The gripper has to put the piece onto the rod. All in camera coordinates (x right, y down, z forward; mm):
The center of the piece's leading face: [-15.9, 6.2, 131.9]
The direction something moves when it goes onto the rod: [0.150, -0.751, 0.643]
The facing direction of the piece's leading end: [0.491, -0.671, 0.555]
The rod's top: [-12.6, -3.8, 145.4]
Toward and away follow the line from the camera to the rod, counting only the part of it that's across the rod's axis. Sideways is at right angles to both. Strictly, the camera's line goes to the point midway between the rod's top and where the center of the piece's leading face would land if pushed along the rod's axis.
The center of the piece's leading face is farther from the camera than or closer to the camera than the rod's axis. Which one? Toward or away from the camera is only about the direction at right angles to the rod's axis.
Closer
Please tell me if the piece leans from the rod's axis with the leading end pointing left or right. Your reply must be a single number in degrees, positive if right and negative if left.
20
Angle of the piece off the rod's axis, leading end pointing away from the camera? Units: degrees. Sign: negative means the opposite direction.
-6
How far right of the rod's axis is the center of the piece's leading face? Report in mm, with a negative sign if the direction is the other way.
-1.8
